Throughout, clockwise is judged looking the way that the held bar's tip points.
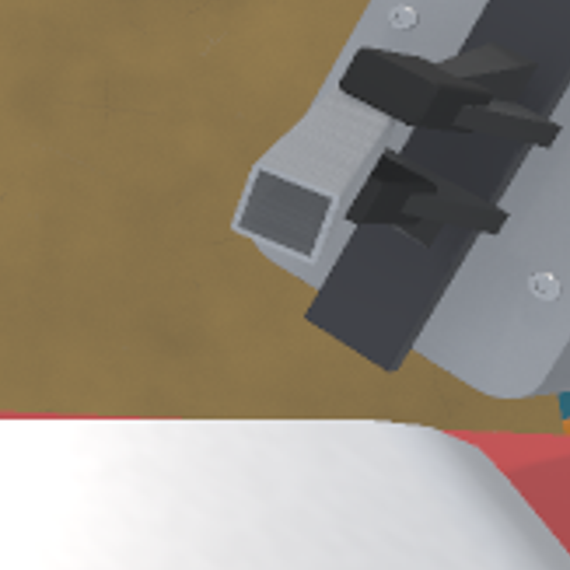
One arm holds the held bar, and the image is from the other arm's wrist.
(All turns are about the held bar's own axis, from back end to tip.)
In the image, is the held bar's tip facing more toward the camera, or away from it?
toward
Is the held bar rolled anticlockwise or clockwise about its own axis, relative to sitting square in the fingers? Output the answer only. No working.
clockwise
